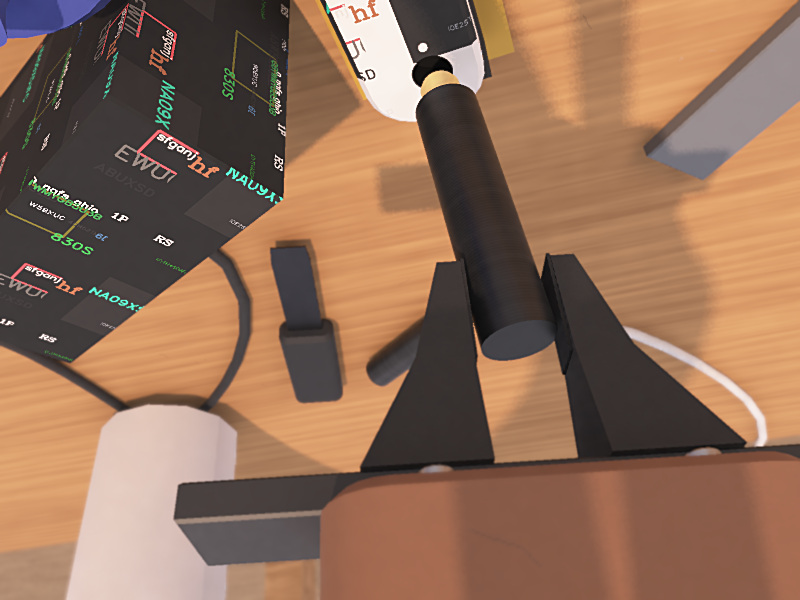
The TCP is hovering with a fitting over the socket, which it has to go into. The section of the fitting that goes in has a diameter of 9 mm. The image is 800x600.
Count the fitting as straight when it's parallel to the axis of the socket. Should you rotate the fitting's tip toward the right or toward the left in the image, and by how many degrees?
Toward the right, 6°
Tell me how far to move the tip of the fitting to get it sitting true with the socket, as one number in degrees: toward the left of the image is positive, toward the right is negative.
-6°
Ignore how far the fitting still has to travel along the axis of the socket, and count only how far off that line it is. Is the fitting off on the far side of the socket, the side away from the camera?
No
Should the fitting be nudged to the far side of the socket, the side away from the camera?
Yes
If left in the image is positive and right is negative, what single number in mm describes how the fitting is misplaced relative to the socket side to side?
-1.0 mm
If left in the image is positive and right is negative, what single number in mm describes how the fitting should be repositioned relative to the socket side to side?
+1.0 mm
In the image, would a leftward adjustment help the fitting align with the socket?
Yes
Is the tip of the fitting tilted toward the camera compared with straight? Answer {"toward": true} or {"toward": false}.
{"toward": true}
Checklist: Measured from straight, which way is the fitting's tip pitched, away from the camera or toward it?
The tip is pitched 3° toward the camera.
